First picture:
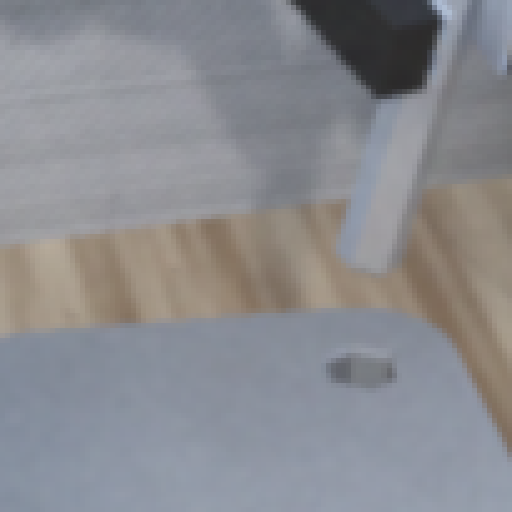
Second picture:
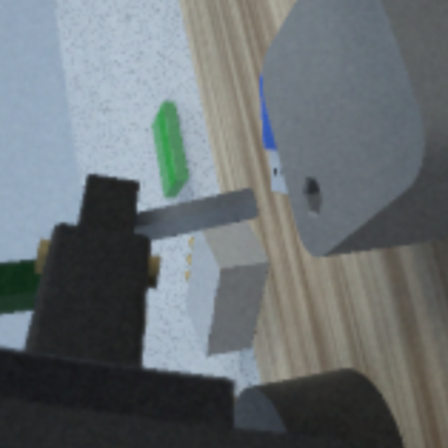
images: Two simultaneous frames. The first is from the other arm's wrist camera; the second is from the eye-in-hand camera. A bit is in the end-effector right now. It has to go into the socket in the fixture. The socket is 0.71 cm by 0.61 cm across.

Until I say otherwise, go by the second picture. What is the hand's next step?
Swing the bit's rear end 7° toward the top of the picture and 13° to the near side, pivoting on its tip. Turn it 16° clockwise, as seen from its rear end. Then push it straight in.
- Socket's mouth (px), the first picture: [361, 366]
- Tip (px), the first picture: [366, 263]
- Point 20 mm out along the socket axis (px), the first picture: [369, 184]
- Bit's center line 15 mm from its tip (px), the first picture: [408, 123]
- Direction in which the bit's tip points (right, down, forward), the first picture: [-0.23, 0.92, 0.30]
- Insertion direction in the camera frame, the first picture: [0.00, 0.93, 0.38]
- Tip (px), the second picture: [254, 202]
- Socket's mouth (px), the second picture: [311, 196]
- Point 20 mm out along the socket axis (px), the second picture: [209, 207]
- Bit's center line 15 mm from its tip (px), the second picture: [172, 220]
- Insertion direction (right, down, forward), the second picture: [0.94, -0.10, 0.32]
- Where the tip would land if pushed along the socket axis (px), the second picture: [311, 196]
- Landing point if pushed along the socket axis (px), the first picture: [361, 366]
